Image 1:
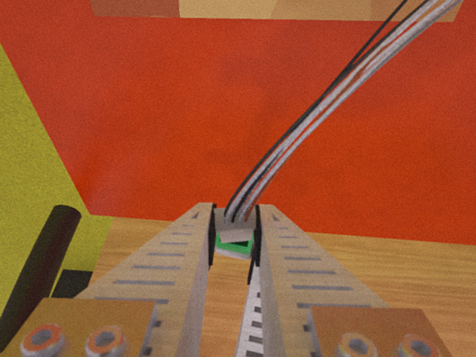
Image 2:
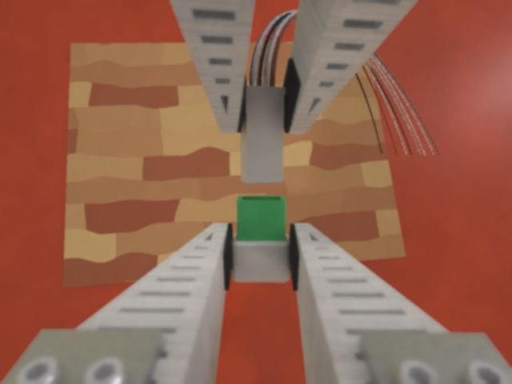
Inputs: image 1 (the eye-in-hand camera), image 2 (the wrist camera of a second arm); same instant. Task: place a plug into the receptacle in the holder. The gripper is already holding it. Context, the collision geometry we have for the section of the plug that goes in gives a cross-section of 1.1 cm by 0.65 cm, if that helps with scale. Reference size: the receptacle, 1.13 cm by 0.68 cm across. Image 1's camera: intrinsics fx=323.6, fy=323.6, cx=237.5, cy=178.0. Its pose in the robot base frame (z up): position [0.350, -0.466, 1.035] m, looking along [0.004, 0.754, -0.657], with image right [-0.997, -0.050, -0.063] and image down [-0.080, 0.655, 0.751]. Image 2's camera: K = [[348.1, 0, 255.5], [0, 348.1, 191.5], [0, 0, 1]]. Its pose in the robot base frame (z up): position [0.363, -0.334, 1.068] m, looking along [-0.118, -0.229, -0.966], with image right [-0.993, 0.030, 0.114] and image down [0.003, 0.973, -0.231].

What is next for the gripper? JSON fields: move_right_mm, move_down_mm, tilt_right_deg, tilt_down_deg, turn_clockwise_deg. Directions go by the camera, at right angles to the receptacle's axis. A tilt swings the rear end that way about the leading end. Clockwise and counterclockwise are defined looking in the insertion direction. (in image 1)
{"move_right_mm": -0.1, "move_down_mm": 0.1, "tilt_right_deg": 0, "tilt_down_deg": 0, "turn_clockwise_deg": 18}
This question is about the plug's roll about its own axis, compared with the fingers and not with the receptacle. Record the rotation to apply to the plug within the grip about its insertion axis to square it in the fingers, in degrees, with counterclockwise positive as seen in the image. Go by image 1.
-7.2°
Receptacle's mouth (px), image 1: (235, 235)
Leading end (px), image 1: (235, 233)
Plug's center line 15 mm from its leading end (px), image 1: (235, 225)
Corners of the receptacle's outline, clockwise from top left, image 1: (222, 224), (250, 230), (247, 247), (219, 241)
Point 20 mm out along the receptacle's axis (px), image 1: (235, 225)
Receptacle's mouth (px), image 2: (261, 198)
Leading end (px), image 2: (261, 182)
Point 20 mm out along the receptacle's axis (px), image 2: (261, 129)
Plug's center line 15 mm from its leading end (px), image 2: (261, 130)
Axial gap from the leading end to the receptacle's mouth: 4.7 mm
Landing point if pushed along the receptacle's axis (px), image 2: (261, 198)
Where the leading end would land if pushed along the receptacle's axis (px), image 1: (235, 235)
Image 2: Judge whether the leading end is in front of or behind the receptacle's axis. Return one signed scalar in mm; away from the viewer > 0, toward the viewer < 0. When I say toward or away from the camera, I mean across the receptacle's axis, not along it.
0.1
